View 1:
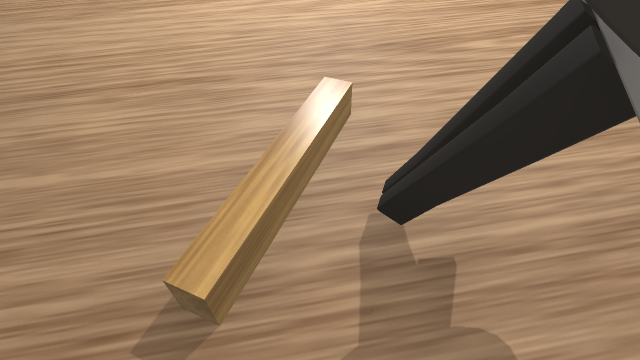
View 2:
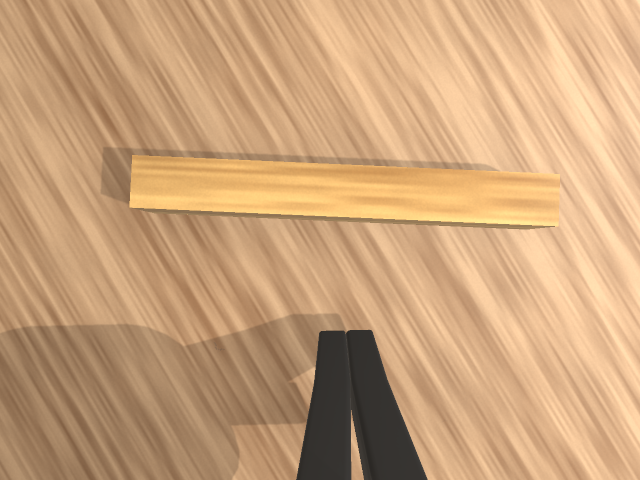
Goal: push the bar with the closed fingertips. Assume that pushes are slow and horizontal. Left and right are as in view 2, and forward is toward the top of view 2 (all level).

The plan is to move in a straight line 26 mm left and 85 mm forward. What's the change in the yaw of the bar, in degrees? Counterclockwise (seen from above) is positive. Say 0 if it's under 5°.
-27

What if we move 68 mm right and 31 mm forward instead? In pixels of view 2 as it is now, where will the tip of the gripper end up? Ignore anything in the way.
[526, 263]

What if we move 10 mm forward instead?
[345, 319]

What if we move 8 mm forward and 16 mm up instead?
[348, 332]

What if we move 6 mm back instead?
[345, 361]

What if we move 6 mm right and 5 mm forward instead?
[360, 332]

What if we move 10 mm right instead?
[372, 345]
